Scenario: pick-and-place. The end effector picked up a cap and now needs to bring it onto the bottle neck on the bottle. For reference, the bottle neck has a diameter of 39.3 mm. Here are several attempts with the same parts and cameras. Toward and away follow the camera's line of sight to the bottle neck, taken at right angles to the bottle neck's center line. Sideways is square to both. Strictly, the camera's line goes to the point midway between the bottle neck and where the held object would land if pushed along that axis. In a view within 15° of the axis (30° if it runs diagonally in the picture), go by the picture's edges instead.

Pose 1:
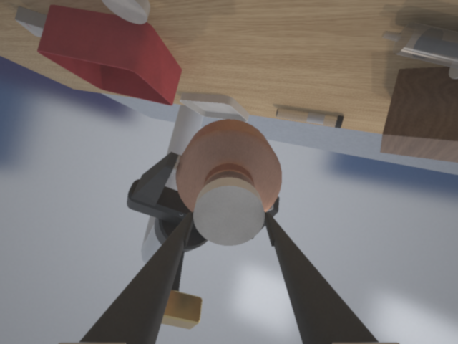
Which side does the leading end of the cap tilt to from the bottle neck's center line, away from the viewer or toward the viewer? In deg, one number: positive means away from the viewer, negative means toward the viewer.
0

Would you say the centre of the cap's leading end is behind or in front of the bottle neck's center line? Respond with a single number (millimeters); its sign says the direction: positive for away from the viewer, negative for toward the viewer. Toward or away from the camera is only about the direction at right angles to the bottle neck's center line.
-0.1

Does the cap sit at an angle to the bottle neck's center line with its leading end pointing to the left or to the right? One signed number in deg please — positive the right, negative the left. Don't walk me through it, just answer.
0
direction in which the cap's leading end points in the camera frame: [-0.01, -0.39, 0.92]

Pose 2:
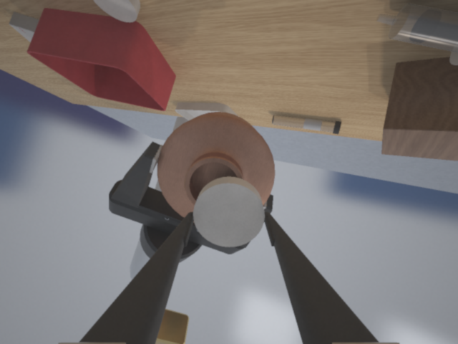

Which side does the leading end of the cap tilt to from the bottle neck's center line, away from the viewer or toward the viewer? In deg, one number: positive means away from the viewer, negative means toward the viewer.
0

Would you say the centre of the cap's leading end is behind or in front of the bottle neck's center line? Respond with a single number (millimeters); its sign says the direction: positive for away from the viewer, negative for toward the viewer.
13.9

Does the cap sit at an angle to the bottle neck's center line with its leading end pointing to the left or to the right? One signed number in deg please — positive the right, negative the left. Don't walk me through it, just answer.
2
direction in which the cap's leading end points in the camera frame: [0.04, -0.31, 0.95]

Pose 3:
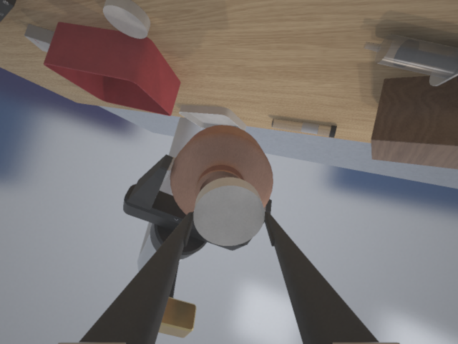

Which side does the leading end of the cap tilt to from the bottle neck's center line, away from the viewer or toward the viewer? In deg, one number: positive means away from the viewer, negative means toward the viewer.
-3

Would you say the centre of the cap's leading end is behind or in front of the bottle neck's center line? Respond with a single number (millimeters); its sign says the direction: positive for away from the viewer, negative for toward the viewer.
-1.3

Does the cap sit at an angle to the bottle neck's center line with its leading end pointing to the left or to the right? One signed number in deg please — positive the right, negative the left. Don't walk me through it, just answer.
-3
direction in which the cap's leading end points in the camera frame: [-0.05, -0.39, 0.92]

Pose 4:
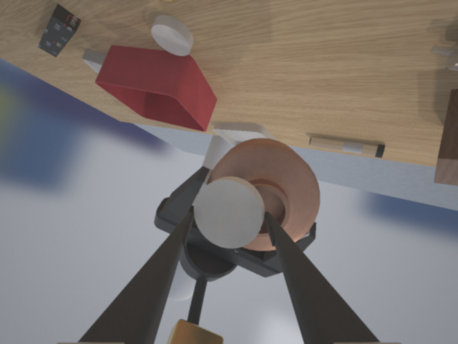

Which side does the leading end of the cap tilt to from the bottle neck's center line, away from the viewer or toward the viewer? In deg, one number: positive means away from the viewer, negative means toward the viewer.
4

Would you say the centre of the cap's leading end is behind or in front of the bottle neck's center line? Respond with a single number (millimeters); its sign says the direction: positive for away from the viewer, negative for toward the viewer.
-1.0

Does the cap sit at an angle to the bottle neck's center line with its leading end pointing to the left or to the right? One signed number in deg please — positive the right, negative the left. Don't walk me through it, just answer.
9
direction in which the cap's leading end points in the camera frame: [0.28, -0.16, 0.95]

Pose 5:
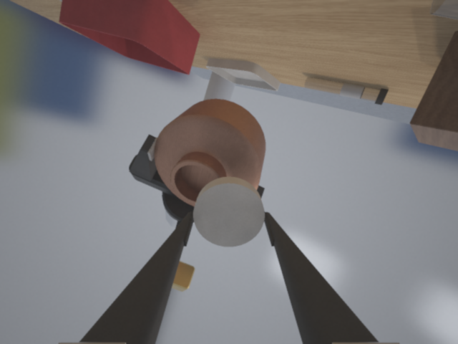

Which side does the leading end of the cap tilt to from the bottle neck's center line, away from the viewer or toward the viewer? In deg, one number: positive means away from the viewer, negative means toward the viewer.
19

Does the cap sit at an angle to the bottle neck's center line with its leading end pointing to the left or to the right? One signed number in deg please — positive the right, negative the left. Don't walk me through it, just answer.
-6
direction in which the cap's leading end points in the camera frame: [0.00, -0.31, 0.95]

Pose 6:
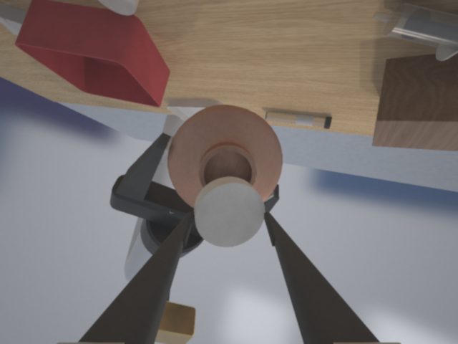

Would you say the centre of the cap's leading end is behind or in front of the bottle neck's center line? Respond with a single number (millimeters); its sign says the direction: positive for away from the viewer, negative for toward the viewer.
20.3

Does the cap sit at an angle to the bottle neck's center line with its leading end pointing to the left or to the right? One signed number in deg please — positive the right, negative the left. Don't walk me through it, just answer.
-8
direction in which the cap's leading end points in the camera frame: [-0.21, -0.30, 0.93]
